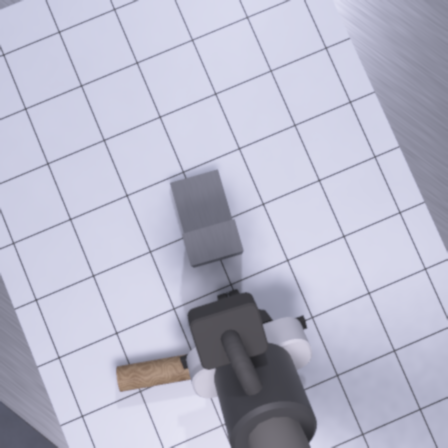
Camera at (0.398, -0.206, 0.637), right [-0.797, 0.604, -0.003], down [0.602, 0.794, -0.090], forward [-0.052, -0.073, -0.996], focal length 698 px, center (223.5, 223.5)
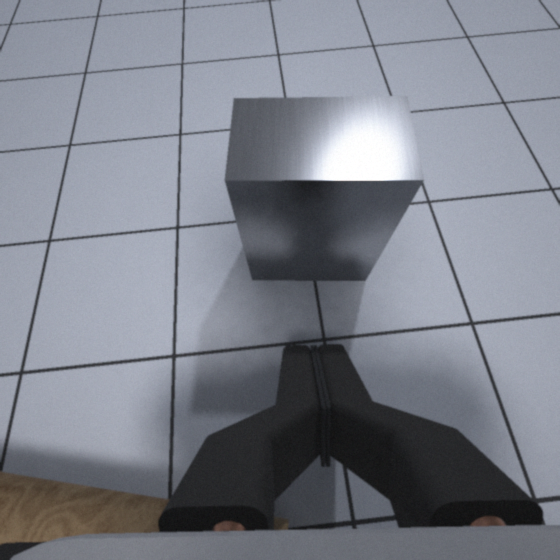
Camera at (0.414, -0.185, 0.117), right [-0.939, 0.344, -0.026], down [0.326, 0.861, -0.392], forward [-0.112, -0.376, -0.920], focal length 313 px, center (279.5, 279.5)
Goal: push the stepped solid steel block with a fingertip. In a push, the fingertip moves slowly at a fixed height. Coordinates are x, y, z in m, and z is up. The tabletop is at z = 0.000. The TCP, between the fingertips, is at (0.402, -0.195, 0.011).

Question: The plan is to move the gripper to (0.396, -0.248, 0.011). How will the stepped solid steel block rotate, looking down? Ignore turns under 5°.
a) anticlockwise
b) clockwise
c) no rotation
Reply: b

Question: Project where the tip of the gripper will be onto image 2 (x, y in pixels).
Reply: (276, 232)
